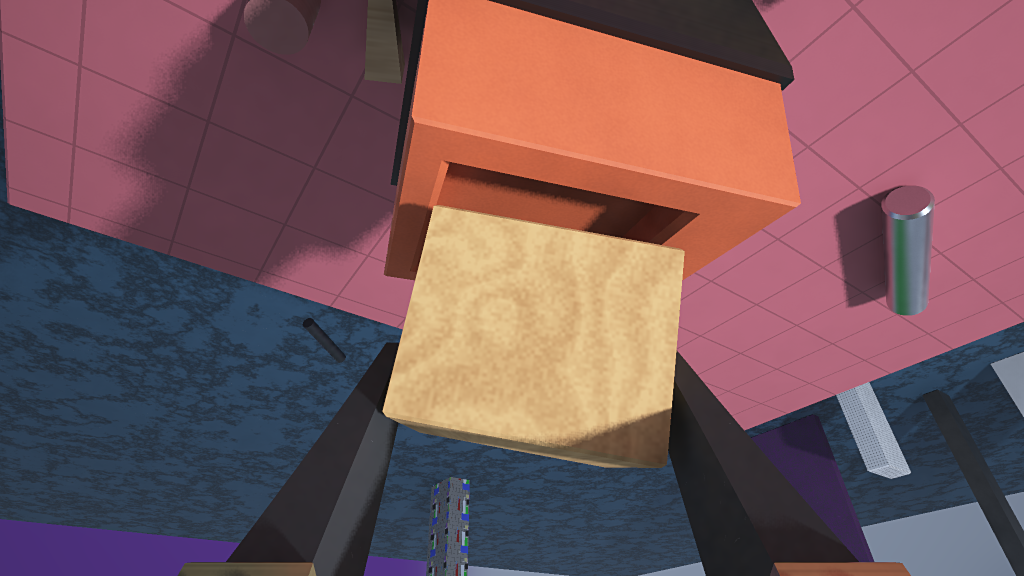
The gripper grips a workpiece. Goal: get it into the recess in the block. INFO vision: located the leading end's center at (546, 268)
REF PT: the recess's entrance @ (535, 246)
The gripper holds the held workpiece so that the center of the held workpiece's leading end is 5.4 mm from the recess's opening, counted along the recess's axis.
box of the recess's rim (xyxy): [416, 167, 688, 297]
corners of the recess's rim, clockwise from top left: (449, 167), (688, 216), (589, 297), (416, 269)
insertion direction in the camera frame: [0.05, -0.93, 0.38]
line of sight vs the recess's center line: 63°
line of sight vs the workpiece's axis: 69°
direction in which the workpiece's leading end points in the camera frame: [0.18, -0.93, 0.31]
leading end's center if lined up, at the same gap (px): (534, 264)
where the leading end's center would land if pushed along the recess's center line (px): (546, 251)
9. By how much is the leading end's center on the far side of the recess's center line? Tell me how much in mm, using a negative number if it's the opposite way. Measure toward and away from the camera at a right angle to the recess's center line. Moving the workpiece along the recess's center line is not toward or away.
+2.7
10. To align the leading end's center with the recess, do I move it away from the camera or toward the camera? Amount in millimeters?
toward, 2.7 mm
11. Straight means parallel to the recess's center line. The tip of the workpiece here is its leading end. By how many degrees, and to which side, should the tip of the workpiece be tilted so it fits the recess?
7° to the left
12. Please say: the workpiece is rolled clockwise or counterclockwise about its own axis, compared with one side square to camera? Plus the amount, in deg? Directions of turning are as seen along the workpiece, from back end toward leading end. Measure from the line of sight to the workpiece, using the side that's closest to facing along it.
clockwise, 2°
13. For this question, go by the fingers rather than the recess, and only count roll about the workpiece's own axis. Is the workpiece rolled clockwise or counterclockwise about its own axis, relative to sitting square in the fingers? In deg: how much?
clockwise, 2°
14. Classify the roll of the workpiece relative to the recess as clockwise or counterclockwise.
counterclockwise
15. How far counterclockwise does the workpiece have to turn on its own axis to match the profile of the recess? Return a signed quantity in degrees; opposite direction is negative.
-13
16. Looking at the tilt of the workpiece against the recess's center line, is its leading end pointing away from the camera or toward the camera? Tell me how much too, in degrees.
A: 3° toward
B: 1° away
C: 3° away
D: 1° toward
A
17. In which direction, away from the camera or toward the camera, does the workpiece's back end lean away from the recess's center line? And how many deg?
away, 3°
